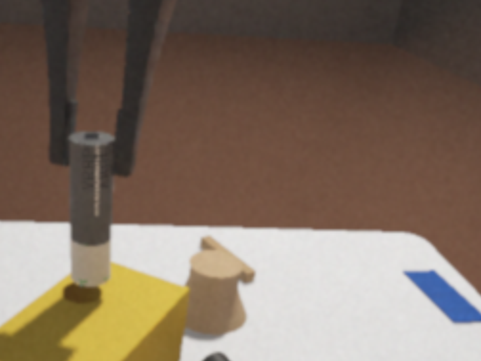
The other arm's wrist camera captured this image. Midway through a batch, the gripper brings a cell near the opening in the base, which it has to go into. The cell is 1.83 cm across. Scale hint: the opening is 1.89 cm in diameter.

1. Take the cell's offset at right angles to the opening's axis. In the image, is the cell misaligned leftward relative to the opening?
No
